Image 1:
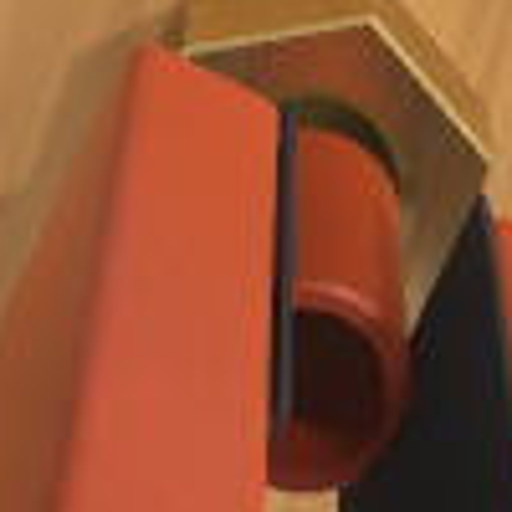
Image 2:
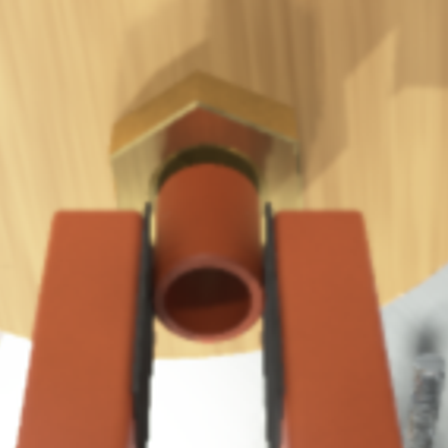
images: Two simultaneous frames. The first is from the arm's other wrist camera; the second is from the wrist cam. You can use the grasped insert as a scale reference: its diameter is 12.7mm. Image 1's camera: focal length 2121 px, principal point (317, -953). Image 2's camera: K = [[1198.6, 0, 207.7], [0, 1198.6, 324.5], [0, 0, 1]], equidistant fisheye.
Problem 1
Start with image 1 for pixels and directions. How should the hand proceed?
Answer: It's lined up and straight, so slide it straight in.
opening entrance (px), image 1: (306, 197)
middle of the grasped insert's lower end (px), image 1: (305, 222)
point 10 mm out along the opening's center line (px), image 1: (306, 282)
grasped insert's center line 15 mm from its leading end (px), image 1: (304, 359)
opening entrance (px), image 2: (208, 195)
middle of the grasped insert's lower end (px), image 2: (208, 208)
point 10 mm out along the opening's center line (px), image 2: (207, 243)
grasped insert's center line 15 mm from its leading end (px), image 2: (208, 285)
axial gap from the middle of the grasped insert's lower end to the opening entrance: 2.9 mm
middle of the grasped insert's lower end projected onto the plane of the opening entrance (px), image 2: (208, 194)
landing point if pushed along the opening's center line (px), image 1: (305, 199)
